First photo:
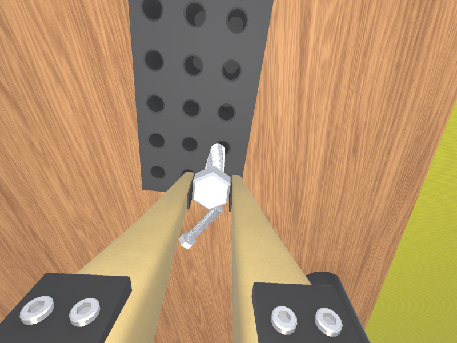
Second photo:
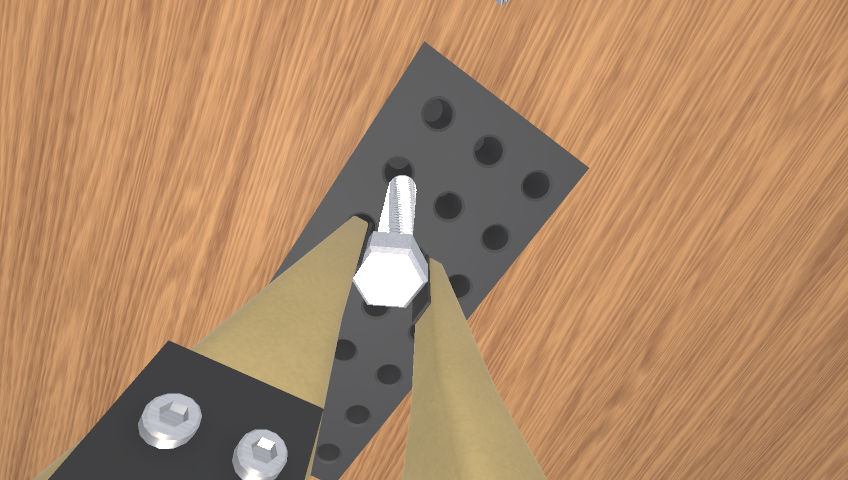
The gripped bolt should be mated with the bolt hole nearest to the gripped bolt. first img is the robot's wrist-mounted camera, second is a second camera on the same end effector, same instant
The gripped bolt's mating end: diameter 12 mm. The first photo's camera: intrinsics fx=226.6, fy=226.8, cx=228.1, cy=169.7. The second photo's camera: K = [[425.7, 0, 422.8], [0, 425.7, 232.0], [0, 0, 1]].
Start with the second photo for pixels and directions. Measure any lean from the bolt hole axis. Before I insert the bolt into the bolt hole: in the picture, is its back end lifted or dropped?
Dropped

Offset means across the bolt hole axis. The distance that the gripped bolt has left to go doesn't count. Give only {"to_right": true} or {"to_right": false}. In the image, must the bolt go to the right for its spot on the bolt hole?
{"to_right": false}

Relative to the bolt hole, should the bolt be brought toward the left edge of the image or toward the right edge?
It should be brought toward the left edge.

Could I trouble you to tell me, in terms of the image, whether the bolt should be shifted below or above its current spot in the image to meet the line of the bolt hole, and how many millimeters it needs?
Above, 4 mm

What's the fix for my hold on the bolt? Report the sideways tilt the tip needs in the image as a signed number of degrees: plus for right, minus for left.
-4°
